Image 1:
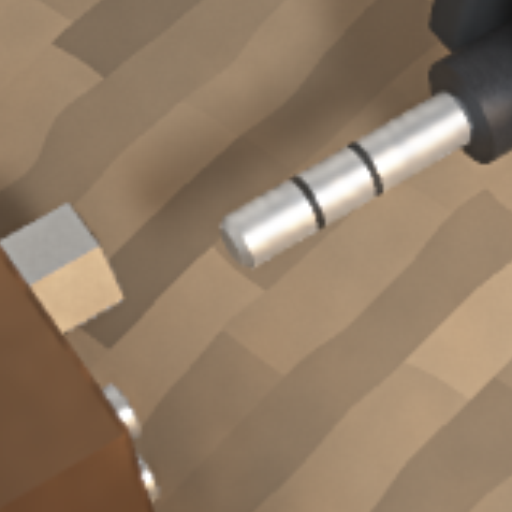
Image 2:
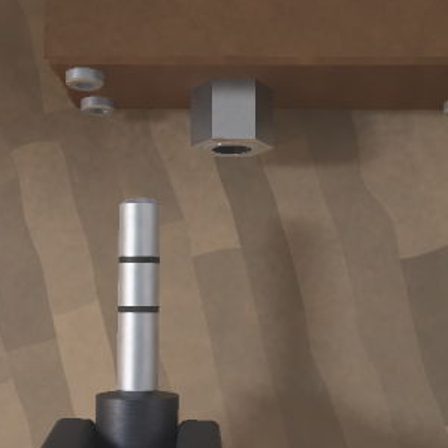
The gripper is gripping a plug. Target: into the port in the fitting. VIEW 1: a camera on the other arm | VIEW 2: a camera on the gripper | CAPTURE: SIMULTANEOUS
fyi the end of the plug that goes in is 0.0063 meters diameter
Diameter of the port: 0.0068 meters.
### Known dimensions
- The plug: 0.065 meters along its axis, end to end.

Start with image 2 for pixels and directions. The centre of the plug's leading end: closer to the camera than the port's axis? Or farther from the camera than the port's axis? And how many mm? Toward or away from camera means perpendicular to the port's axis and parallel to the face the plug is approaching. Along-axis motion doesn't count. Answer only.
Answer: Closer, 10.0 mm

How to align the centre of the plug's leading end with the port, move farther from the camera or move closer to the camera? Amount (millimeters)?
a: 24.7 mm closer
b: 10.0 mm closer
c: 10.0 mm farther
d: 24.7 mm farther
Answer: c

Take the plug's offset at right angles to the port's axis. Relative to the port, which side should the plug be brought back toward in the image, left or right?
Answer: Right

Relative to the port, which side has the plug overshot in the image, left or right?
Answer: Left

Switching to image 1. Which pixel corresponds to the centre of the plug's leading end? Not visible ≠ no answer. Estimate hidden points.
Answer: [231, 246]

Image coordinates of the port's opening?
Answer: [95, 252]

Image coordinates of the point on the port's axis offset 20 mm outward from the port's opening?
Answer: [243, 168]

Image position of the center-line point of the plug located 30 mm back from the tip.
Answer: [461, 113]

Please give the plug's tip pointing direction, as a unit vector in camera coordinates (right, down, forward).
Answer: [-0.84, 0.51, -0.18]

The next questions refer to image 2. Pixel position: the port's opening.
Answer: [231, 149]

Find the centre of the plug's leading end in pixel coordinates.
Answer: [139, 199]

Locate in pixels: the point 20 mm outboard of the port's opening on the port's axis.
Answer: [231, 266]

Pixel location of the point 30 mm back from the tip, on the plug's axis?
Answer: [137, 394]

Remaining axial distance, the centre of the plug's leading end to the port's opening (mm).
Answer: 10.4 mm

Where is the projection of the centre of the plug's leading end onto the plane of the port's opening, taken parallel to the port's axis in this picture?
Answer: [140, 134]

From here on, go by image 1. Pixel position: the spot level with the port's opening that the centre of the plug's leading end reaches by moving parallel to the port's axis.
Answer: [148, 294]
